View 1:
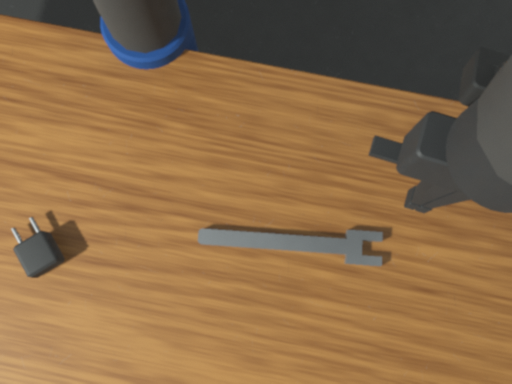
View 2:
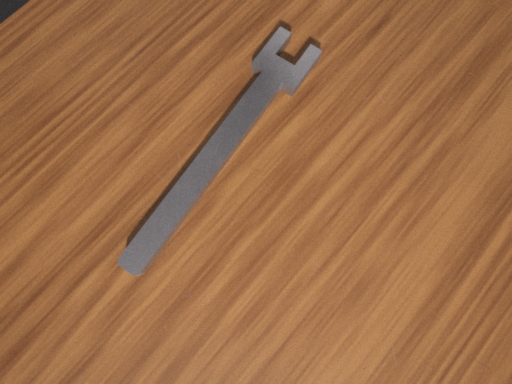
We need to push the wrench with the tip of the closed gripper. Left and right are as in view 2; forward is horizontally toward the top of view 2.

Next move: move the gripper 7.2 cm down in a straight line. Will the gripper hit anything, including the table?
Yes.
